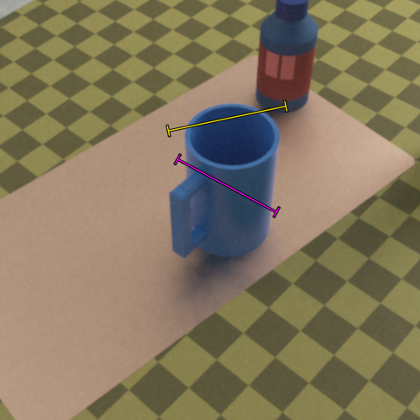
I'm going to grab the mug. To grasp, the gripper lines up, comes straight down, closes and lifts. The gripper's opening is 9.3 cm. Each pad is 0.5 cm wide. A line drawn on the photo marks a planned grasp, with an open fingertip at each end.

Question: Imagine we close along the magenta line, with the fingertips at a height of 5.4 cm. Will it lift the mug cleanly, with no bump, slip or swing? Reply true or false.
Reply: true
